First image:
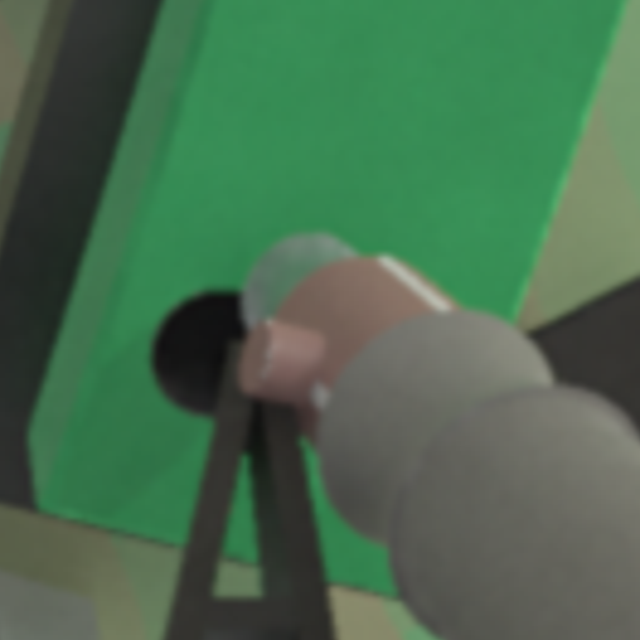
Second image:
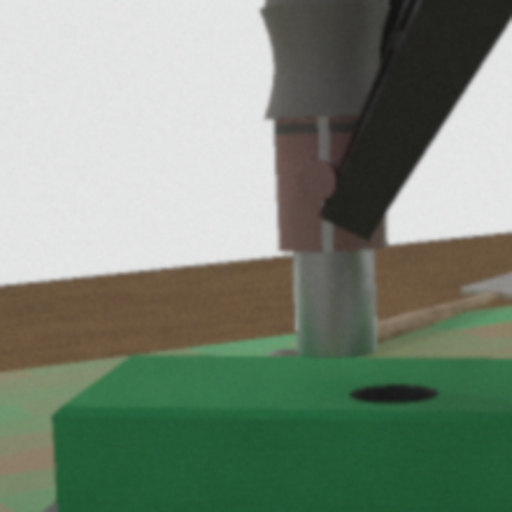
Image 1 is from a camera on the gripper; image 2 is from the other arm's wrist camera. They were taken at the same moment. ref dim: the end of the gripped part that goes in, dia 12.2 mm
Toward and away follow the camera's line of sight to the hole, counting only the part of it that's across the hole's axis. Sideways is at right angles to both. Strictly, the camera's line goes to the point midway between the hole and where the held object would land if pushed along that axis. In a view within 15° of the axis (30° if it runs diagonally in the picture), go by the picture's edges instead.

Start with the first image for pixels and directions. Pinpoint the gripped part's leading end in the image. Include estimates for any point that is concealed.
(304, 295)
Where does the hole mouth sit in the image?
(217, 354)
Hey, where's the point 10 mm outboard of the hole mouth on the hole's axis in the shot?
(234, 390)
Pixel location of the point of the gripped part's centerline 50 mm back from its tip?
(515, 513)
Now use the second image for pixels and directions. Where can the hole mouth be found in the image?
(393, 393)
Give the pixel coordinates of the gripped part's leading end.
(337, 353)
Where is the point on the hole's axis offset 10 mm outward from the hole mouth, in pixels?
(392, 327)
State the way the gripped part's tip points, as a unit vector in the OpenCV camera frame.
[0.03, 0.99, 0.11]
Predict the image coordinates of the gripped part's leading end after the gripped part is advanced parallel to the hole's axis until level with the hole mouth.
(338, 386)
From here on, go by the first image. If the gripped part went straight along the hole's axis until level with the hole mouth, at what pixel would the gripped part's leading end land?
(293, 279)
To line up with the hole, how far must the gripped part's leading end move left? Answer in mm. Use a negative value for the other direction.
9.9
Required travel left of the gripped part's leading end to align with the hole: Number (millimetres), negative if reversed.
9.9
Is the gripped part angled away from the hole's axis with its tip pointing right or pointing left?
Left
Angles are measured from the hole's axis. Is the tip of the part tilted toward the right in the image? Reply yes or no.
no
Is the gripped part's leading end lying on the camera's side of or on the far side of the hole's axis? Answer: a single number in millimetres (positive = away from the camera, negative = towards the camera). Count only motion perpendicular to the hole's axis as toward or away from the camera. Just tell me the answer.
-2.7
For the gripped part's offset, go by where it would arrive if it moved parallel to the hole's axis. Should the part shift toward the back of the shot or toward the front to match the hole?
Toward the back
